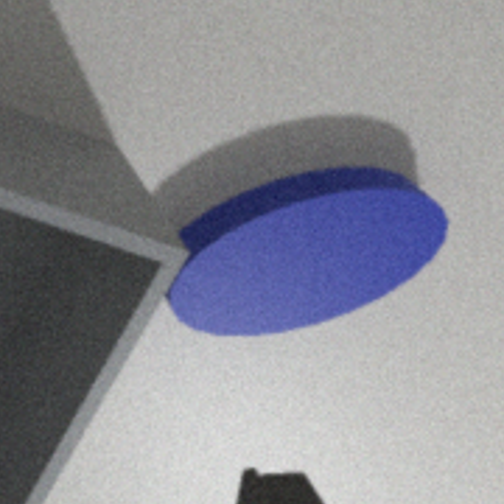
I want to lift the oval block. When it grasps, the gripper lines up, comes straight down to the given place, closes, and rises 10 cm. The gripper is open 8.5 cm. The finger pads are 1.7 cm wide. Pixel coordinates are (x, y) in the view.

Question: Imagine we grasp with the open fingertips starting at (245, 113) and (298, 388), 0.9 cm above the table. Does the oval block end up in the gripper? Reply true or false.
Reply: true
